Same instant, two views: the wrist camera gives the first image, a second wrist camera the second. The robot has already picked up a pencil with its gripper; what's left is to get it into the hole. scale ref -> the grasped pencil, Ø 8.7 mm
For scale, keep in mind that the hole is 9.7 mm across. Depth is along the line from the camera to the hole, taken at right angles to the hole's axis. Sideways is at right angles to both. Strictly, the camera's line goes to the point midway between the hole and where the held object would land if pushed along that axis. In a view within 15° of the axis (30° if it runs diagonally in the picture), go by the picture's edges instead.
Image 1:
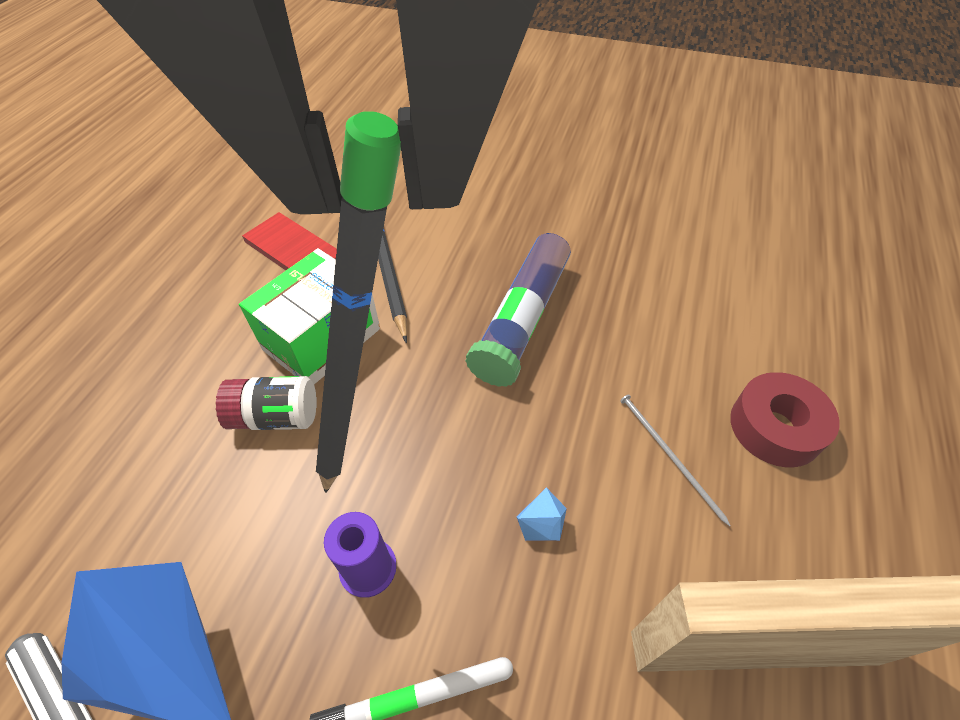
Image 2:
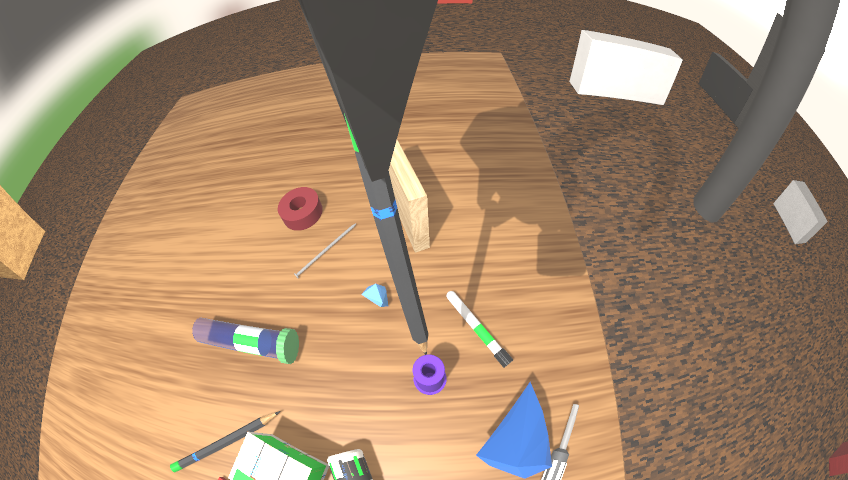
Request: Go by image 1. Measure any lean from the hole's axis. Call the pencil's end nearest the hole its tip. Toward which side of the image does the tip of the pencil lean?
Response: Left
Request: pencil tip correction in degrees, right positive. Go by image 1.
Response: 13
